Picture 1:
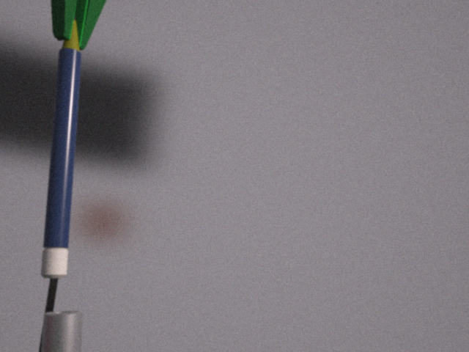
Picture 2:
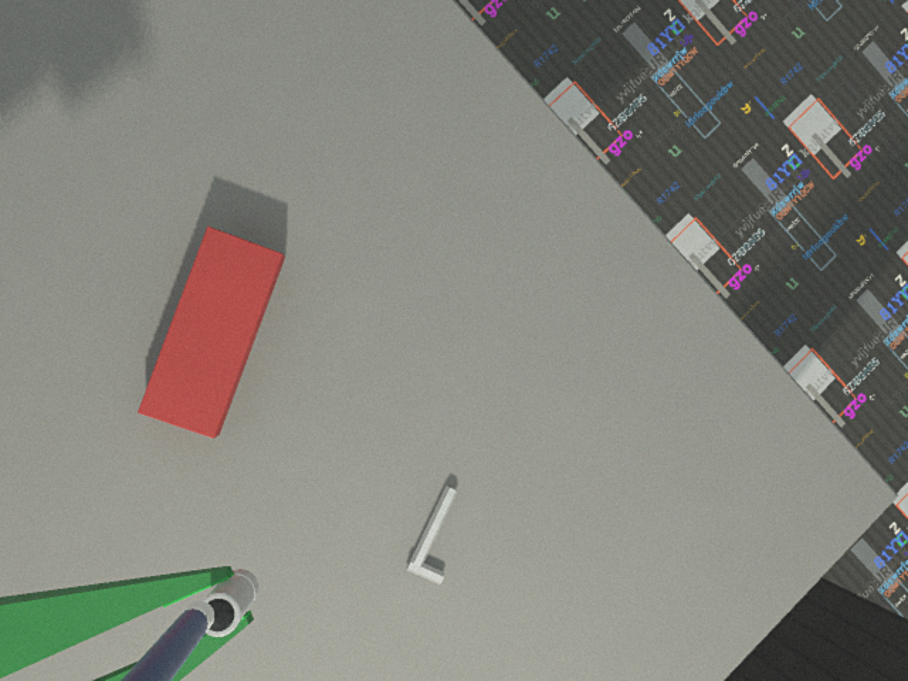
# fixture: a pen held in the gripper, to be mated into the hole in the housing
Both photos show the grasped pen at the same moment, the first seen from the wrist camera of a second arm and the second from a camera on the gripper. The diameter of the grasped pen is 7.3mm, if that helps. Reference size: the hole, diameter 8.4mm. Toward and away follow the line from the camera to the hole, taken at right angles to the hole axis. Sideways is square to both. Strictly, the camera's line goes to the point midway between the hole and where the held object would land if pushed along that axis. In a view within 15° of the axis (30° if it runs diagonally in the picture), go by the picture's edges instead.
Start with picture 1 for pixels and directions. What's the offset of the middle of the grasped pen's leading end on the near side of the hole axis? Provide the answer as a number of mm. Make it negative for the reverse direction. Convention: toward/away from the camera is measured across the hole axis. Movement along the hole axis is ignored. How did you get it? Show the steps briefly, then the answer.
Picture 1: leading end at [53, 278], hole at [63, 312]
Picture 2: leading end at [200, 615], hole at [218, 615]
Let g be the gap along the axis, d the offset away from picture 1's camera, and s the offset to the right in picture 1
s ≈ -3.4 mm
In picture 1 it looks 10.1 mm out along the axis: 1.0 g + 0.07 d = 10.1
In picture 2 it looks 2.6 mm out along the axis: 0.28 g - 0.95 d + 0.17 s = 2.6
Solving: g = 10.1 mm, d = -0.4 mm
Answer: +0.4
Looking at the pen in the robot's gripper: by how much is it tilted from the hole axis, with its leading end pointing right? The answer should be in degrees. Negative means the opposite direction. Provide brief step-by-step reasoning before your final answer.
Leading end at [53, 278]
50 mm back along its center line: [65, 123]
If it were straight, that would be at [62, 122]
The difference has a component of 2.3 px right
At about 3.25 px/mm, that's 2.3 / 3.25 = 0.7 mm
Its back end leans asin(0.7 / 50) = 1° that way, so its leading end points left
Answer: -1
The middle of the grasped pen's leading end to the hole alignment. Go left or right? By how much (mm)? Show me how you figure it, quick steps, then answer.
Leading end at [53, 278], hole at [63, 312]
Gap along the axis ≈ 10.2 mm
Pushed straight in, it lands at [51, 312]
Its miss has a component of 12.2 px left
Scale that way ≈ 3.57 px/mm
Offset = 12.2 / 3.57 = 3.4 mm
Answer: 3.4 mm right
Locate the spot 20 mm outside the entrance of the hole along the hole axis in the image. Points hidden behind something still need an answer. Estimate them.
[67, 245]
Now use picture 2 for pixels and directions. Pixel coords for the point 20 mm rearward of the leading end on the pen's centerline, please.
[182, 637]
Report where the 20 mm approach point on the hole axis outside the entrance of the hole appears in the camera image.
[202, 634]
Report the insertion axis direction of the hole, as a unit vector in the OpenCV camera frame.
[-0.09, 0.09, 0.99]
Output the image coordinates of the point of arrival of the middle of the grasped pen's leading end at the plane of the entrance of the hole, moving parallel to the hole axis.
[208, 606]
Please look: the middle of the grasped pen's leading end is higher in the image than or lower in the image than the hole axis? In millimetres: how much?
2.3 mm higher
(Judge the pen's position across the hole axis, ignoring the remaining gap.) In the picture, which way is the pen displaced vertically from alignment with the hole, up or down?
Up
